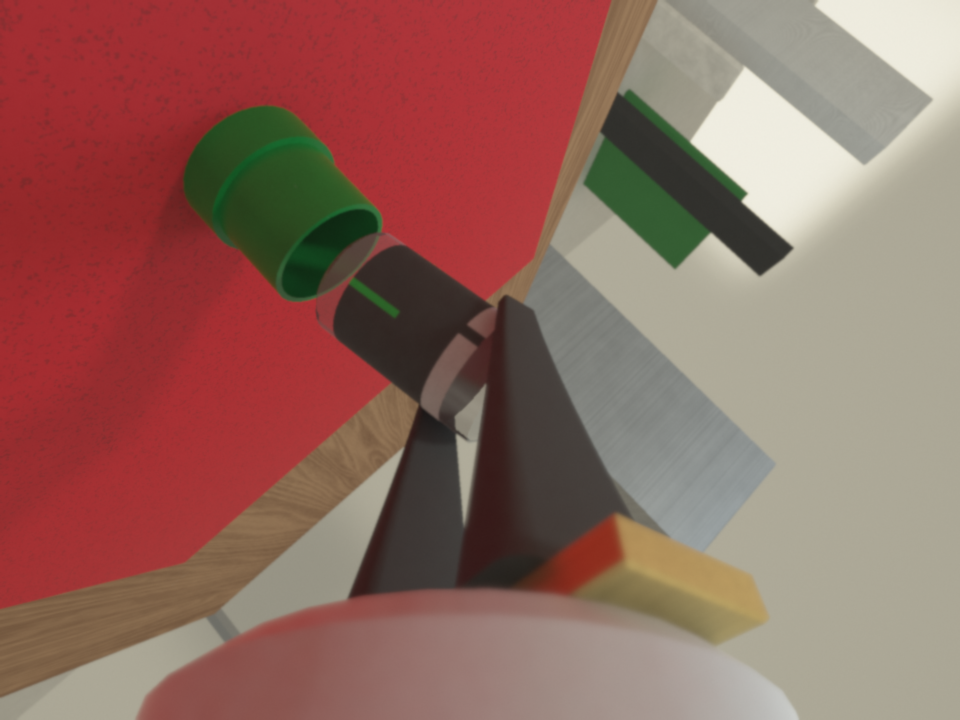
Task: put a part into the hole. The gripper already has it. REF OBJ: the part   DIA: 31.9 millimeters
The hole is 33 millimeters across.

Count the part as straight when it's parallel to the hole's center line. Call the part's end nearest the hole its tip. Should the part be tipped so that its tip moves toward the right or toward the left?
Its tip should move toward the right.
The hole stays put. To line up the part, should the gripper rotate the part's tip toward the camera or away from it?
Rotate the tip 6° toward the camera.
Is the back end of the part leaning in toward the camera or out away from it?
toward
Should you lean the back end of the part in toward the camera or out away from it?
away
